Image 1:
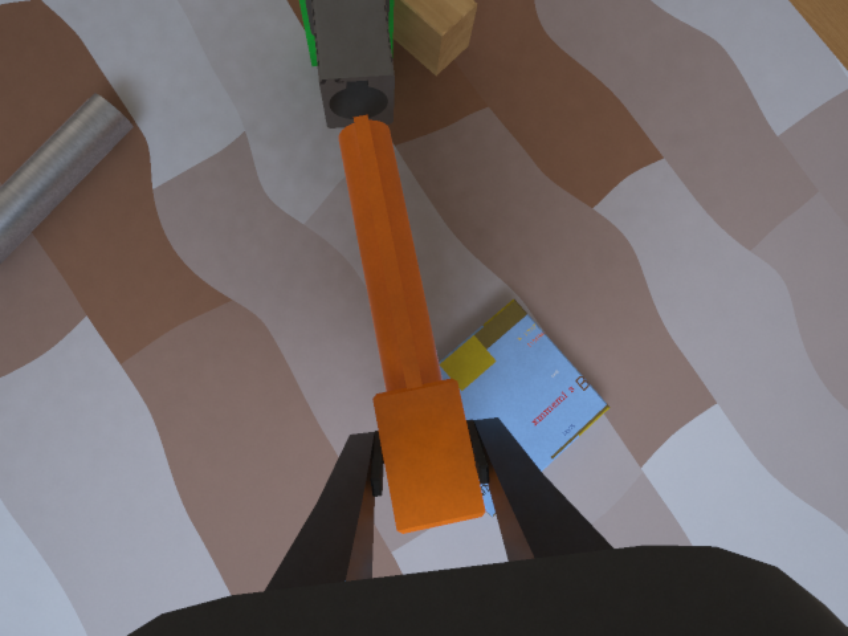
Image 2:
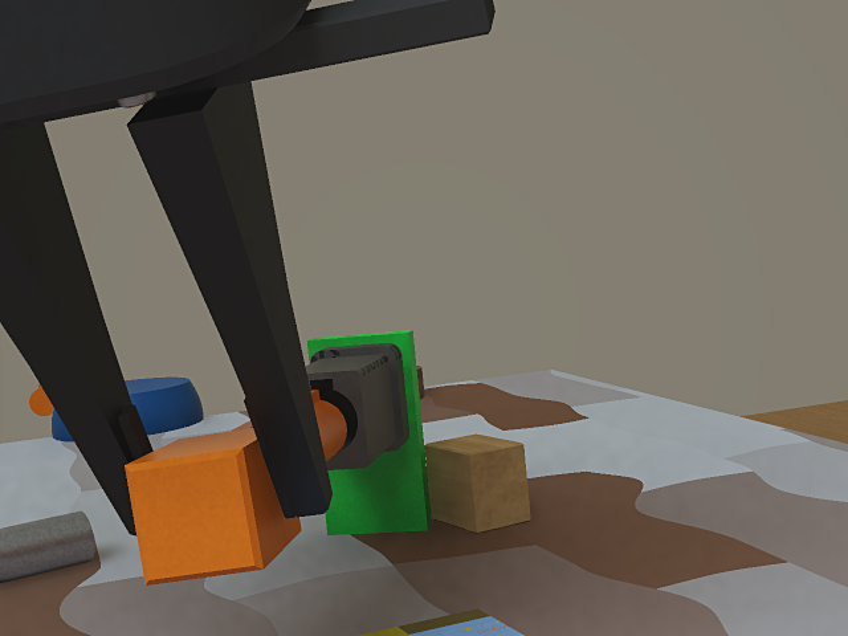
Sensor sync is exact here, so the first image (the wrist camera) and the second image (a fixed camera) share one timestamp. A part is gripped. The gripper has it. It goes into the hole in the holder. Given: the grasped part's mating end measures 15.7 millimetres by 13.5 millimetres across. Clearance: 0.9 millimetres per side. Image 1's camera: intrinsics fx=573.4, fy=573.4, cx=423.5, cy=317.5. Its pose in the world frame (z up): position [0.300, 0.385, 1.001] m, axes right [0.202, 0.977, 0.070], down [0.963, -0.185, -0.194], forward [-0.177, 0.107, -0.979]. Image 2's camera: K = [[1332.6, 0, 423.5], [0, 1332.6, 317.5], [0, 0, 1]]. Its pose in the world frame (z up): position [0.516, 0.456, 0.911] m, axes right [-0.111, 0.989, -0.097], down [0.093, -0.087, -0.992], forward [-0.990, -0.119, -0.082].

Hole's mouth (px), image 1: (358, 103)
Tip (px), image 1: (364, 135)
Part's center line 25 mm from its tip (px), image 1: (382, 224)
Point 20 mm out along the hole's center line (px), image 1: (366, 174)
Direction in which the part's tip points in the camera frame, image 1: [-0.20, -0.96, 0.21]
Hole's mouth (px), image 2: (325, 421)
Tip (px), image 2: (317, 429)
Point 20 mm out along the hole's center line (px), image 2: (301, 437)
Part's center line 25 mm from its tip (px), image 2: (293, 446)
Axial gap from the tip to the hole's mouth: 8.9 mm
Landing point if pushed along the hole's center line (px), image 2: (327, 422)
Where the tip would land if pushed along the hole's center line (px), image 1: (360, 104)
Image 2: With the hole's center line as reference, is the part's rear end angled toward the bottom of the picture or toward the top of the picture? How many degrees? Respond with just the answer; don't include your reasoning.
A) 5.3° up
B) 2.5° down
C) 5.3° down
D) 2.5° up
D
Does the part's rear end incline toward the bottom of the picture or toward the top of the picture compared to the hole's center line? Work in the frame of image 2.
Up
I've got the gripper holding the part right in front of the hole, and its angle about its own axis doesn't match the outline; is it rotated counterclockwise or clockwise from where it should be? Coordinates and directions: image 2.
It's rotated 4.1° counterclockwise from where it should be.
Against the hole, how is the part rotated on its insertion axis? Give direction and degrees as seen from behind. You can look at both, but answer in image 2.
Anticlockwise 4.1°
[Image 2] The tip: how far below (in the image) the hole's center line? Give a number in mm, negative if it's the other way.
0.2
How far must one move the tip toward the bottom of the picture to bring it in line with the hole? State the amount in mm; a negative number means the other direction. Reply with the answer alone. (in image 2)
-0.2
